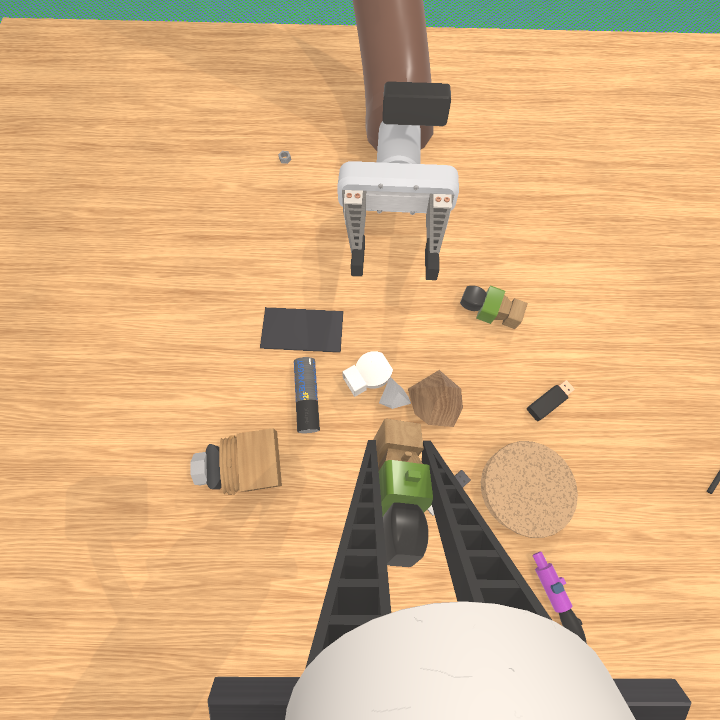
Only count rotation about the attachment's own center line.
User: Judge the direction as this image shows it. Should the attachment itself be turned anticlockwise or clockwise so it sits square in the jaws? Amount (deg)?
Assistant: anticlockwise, 14°
